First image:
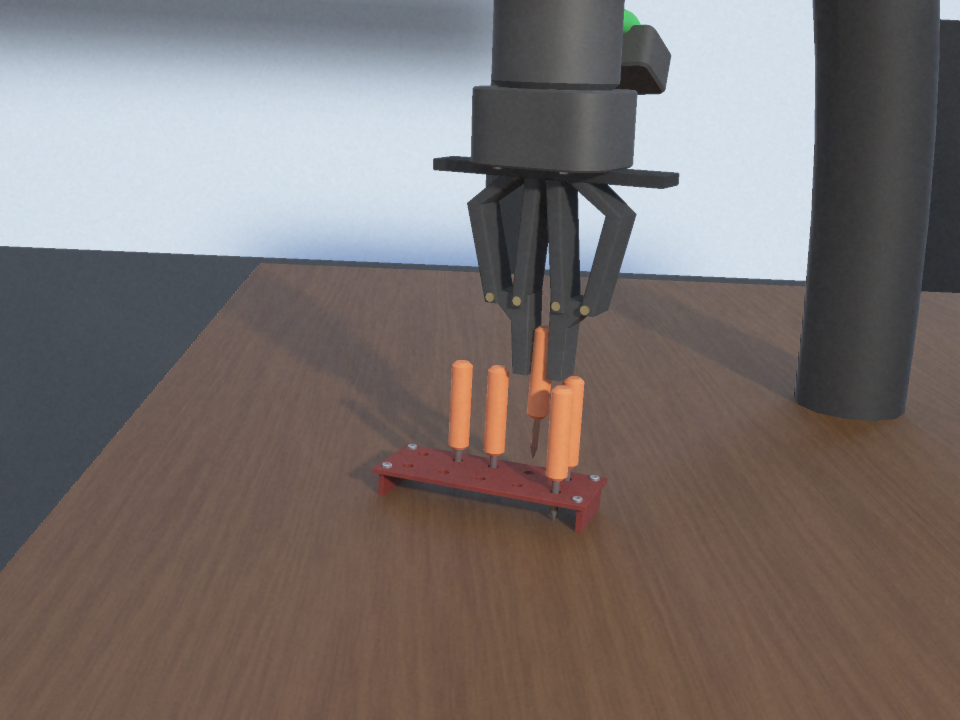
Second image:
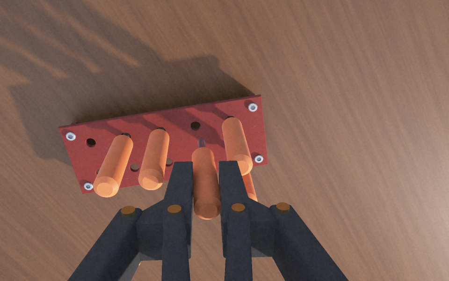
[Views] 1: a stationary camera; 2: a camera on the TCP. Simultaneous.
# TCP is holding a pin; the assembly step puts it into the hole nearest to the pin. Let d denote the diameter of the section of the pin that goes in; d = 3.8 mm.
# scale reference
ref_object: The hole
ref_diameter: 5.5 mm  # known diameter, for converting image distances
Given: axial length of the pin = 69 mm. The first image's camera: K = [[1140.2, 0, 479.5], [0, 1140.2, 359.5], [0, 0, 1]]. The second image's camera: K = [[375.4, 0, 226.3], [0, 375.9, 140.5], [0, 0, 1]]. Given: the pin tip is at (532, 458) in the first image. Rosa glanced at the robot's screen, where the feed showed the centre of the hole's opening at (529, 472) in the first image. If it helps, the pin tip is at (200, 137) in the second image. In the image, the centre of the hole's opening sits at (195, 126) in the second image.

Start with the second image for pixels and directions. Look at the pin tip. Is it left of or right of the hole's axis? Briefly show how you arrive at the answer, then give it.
Tip at (200, 137), hole at (195, 126)
Gap along the axis ≈ 9.1 mm
Pushed straight in, it lands at (200, 130)
Its miss has a component of 5.0 px right
Scale that way ≈ 1.78 px/mm
Offset = 5.0 / 1.78 = 2.8 mm
=> Right
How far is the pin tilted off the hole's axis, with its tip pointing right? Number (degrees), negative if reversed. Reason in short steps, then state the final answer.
Tip at (200, 137)
50 mm back along its center line: (205, 184)
If it were straight, that would be at (202, 187)
The difference has a component of 3.2 px right
At about 2.37 px/mm, that's 3.2 / 2.37 = 1.4 mm
Its tail end leans asin(1.4 / 50) = 2° that way, so its tip points left
=> -2
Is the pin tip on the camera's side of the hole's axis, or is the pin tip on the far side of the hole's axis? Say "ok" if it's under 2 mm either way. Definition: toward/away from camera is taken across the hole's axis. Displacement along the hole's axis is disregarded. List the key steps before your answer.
The second image: tip at (200, 137), hole at (195, 126)
The first image: tip at (532, 458), hole at (529, 472)
Let g be the gap along the axis, d the offset away from the second image's camera, and s the offset to the right in the second image
s ≈ 2.8 mm
In the second image it looks 6.1 mm out along the axis: 0.39 g + 0.92 d - 0.02 s = 6.1
In the first image it looks 7.2 mm out along the axis: 0.94 g - 0.31 d - 0.15 s = 7.2
Solving: g = 9.0 mm, d = 2.9 mm
=> Far side
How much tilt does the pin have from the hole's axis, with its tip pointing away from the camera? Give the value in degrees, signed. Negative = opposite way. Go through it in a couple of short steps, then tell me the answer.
If it were straight, the pin would be seen about 25° from end-on
It's seen about 24° from end-on
Its tail end leans 25 - 24 = 1° towards the camera, so its tip points away from the camera
=> +1
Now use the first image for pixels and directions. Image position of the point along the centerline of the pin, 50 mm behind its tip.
(542, 364)
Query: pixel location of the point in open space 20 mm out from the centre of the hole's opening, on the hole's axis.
(531, 435)
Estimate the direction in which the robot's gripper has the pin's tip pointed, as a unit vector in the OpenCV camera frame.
[-0.08, 0.96, 0.25]
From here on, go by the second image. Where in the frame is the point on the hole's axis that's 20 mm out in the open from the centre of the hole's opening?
(195, 141)
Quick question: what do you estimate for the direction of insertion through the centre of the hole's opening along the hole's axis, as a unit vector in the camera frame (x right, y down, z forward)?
[-0.08, -0.43, 0.90]
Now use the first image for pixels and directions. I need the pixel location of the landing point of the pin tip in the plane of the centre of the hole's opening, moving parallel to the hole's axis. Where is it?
(531, 475)
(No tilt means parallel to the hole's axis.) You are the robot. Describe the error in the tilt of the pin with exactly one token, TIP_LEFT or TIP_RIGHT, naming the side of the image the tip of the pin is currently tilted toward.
TIP_LEFT
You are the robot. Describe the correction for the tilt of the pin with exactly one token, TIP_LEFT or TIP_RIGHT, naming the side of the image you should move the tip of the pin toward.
TIP_RIGHT
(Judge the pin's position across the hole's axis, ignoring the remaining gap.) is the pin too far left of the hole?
no
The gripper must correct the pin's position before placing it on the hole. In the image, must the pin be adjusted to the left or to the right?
To the left
